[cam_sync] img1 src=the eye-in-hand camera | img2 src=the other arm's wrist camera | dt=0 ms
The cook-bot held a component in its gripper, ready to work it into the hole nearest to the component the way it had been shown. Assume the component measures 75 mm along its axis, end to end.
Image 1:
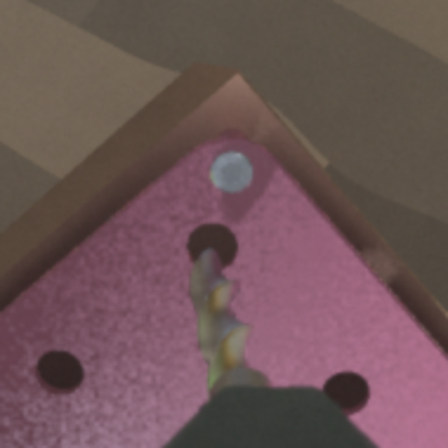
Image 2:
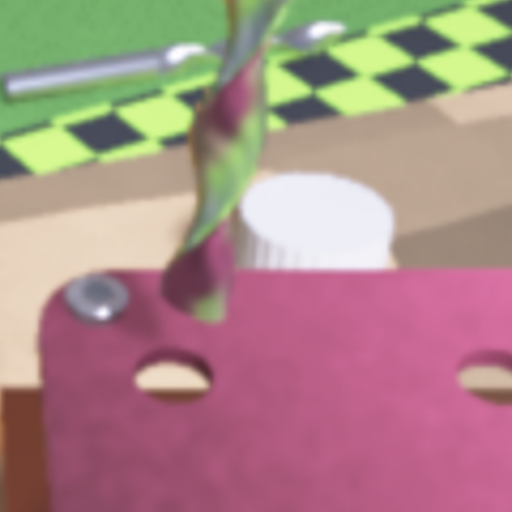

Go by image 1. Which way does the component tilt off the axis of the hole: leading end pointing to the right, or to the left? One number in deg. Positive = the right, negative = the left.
-5
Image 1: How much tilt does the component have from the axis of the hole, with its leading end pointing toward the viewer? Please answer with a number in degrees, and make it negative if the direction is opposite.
-1
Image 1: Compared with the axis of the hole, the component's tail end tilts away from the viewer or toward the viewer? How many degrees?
1° toward
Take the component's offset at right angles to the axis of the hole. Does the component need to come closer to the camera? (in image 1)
Yes.
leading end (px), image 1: (211, 271)
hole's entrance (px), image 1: (212, 247)
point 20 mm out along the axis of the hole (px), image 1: (209, 293)
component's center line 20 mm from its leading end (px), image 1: (223, 322)
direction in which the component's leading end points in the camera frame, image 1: [-0.12, -0.17, 0.98]
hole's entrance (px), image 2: (174, 375)
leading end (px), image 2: (192, 305)
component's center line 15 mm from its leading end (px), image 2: (220, 164)
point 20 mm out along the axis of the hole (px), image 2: (200, 207)
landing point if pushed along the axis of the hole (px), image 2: (180, 378)
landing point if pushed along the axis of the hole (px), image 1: (212, 251)
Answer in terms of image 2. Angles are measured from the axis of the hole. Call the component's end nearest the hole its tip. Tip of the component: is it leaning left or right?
Left.
